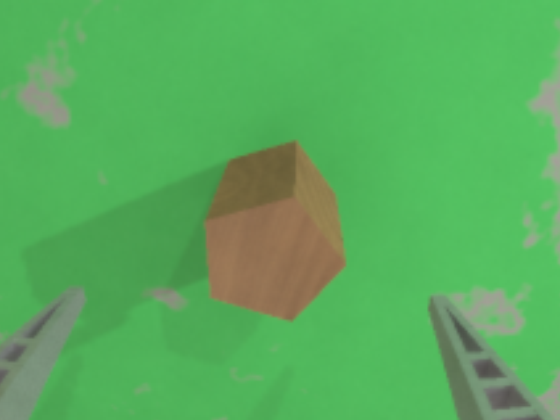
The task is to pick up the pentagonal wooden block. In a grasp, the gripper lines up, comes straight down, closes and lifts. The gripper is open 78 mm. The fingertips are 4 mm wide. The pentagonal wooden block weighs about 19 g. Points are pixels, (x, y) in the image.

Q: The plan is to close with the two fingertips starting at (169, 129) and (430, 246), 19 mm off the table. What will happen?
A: It slips out as the fingers close.
